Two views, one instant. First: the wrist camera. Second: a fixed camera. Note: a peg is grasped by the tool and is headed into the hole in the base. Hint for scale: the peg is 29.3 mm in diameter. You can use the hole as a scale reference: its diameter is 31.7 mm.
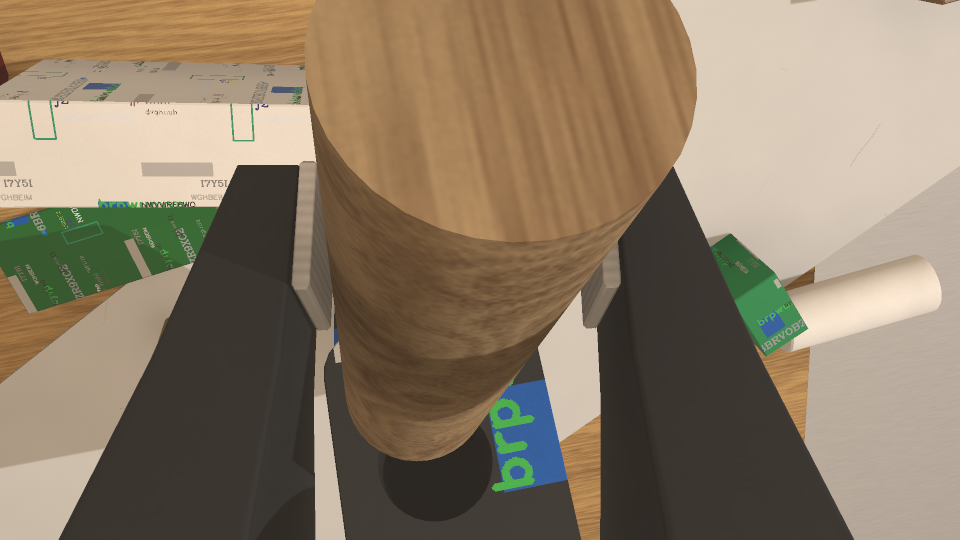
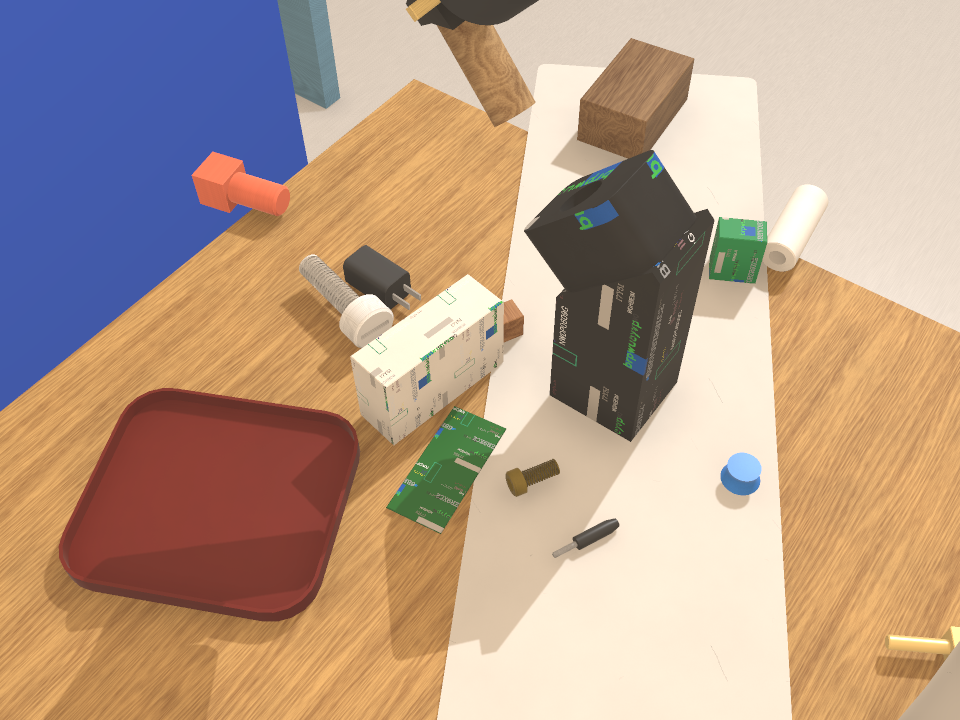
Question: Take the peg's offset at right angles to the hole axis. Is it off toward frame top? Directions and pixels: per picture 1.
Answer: Yes
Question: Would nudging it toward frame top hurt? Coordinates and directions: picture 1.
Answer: Yes
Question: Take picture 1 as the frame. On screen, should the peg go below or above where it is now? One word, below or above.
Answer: below
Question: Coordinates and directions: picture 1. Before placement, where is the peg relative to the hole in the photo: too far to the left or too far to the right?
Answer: It's too far to the left.
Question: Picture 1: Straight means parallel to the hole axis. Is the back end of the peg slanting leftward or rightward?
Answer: It slants rightward.
